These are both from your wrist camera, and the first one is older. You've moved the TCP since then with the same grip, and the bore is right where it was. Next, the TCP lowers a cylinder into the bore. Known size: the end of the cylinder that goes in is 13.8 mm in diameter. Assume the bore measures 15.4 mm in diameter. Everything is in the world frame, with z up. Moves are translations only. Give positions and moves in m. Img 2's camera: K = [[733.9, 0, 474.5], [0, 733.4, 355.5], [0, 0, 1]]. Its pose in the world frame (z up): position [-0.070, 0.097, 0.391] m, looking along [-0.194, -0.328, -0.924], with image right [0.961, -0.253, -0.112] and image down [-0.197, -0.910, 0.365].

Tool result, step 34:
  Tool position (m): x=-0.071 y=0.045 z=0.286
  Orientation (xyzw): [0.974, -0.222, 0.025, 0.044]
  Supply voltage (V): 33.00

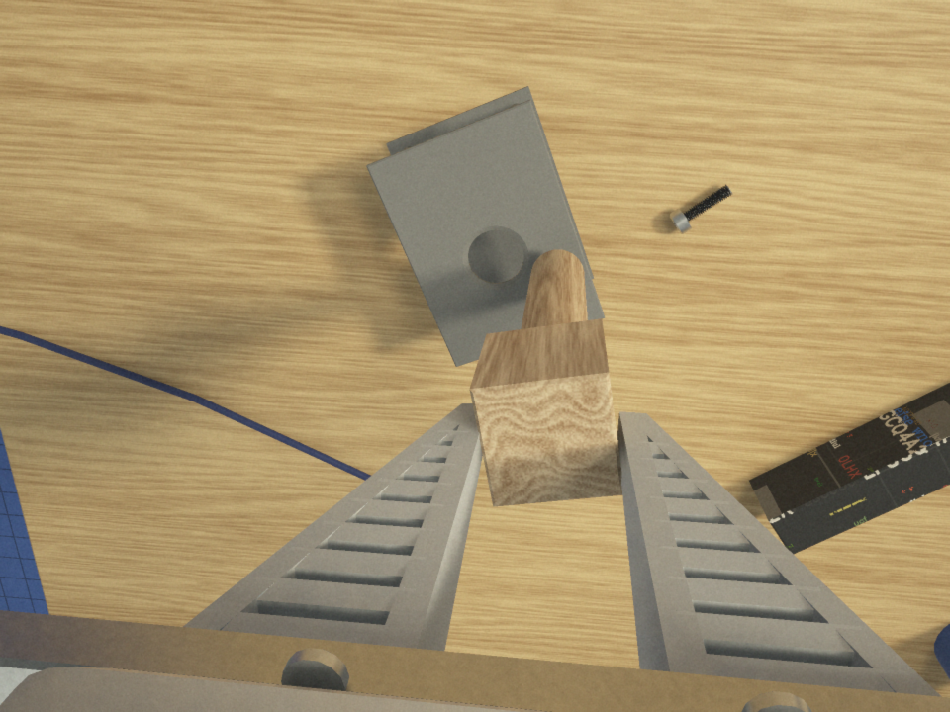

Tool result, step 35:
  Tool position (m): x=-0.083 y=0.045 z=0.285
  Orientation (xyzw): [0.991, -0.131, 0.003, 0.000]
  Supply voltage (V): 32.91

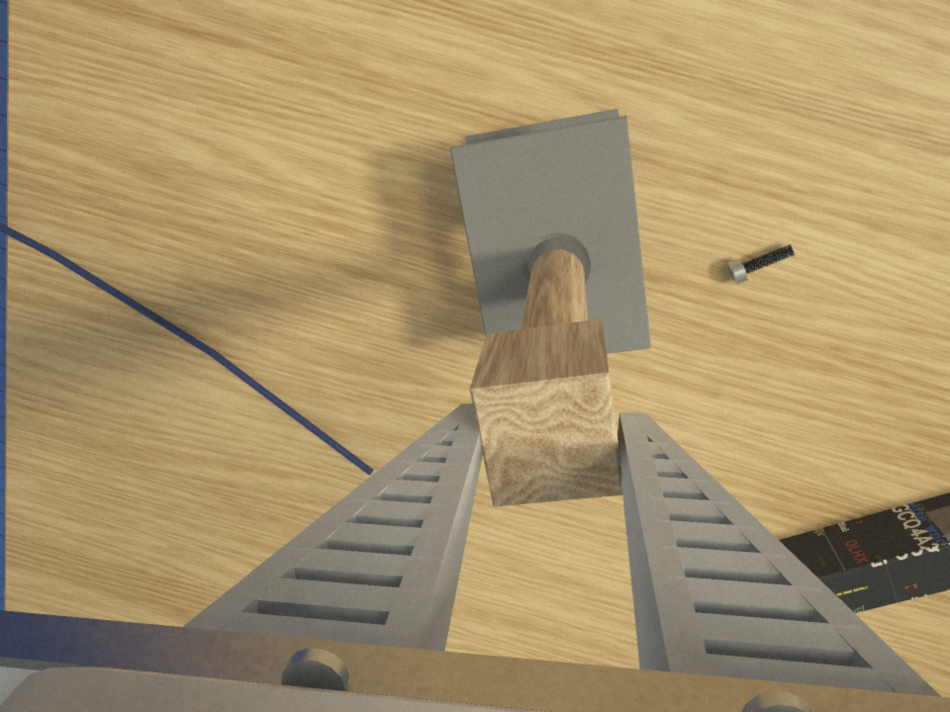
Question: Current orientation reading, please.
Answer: [0.991, -0.131, 0.003, 0.000]
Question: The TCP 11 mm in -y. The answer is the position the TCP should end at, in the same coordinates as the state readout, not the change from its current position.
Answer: x=-0.083 y=0.034 z=0.285
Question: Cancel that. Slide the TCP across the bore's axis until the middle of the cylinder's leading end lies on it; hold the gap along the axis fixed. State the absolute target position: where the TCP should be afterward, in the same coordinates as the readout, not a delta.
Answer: x=-0.083 y=0.046 z=0.285
